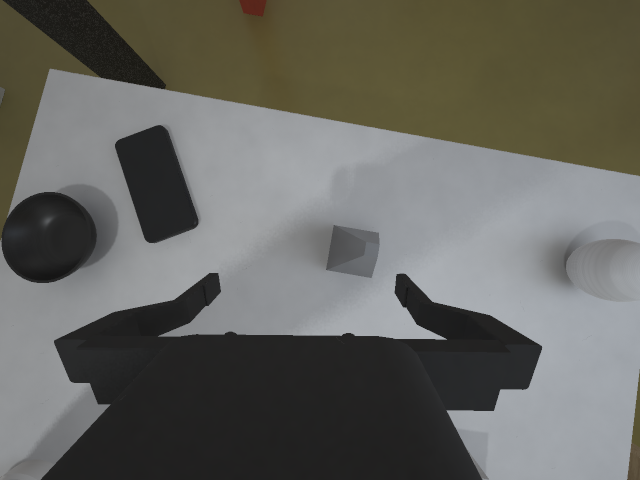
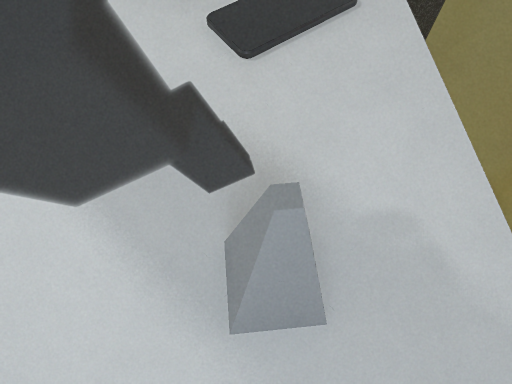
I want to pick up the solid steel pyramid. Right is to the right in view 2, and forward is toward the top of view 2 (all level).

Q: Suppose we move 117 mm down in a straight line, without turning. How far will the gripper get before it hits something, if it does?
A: About 73 mm
